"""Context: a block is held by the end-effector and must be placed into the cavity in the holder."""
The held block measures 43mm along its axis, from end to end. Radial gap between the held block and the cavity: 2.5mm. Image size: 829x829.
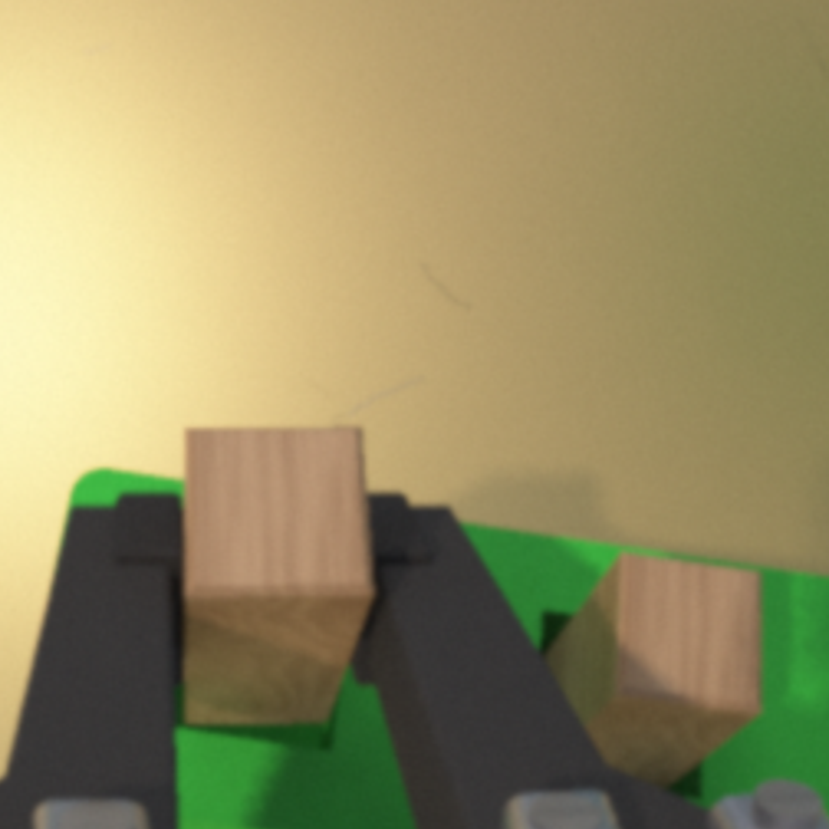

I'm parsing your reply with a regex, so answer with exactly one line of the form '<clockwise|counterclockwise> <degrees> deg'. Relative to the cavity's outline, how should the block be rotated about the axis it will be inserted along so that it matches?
clockwise 9.6 deg

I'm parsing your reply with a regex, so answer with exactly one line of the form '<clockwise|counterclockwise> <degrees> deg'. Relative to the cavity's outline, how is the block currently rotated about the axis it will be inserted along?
counterclockwise 9.6 deg

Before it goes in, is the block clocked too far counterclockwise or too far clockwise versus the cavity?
counterclockwise

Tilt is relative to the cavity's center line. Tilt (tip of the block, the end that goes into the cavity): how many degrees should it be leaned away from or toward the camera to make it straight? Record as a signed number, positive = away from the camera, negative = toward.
-2.4°

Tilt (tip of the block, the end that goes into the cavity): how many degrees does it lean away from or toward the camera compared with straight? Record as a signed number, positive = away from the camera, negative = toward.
2.4°

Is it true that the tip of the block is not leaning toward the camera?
Yes

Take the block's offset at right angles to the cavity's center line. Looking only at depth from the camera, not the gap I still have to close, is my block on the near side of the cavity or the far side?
It's on the near side.

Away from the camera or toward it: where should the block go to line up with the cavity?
Away from it

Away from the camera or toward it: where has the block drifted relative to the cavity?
Toward it
